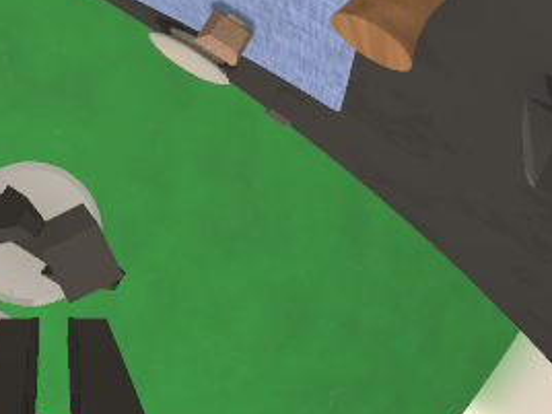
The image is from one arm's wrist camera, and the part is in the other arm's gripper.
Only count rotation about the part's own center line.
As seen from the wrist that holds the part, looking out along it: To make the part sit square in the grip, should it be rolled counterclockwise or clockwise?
clockwise
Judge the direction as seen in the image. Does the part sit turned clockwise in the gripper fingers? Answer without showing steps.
yes
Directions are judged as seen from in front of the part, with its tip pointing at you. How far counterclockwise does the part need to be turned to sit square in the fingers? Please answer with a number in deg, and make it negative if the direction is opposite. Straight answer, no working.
30
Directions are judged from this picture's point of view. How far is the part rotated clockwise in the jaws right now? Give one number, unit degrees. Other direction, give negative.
30
